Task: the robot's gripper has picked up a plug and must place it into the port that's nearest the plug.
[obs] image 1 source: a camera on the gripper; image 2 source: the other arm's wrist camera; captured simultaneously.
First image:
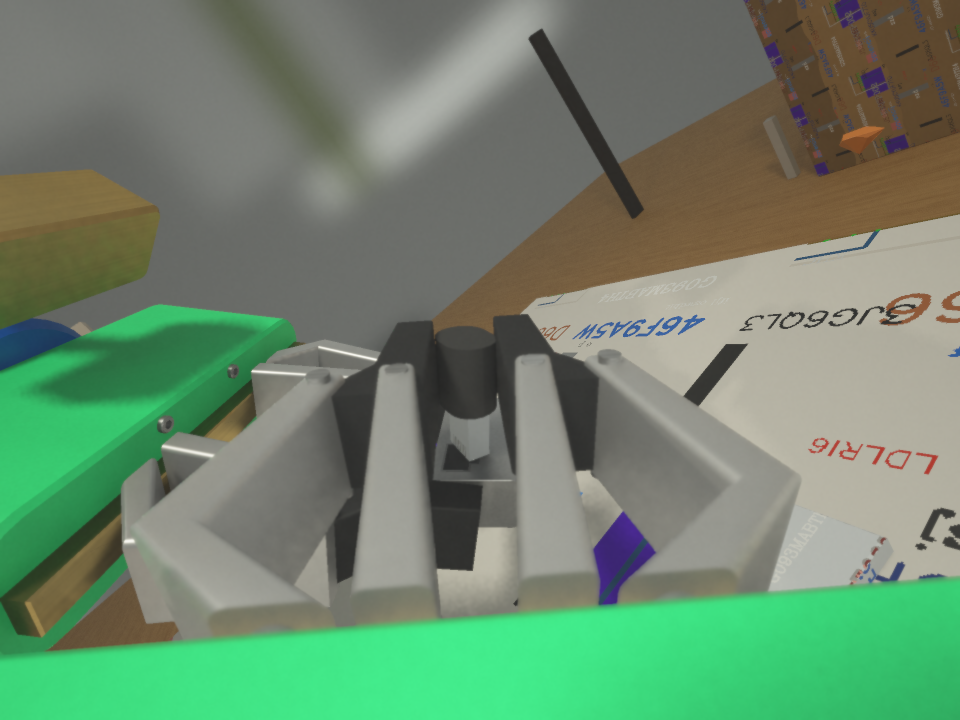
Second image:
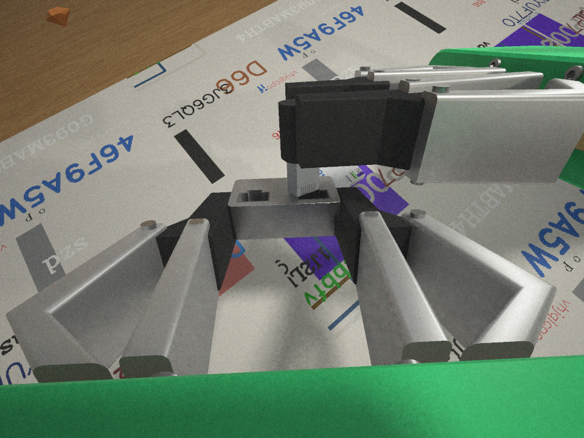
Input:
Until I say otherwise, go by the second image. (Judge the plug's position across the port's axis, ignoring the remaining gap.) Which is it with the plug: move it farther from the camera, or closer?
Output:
Move it closer to the camera, 2.8 mm.
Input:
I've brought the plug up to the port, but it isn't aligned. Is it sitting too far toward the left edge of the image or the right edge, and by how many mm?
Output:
The left edge, 4.2 mm
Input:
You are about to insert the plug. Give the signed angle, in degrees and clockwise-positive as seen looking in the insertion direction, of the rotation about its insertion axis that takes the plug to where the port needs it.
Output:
+34°
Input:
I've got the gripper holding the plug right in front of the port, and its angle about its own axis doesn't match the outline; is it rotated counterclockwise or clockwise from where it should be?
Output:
It's rotated 34° counterclockwise from where it should be.
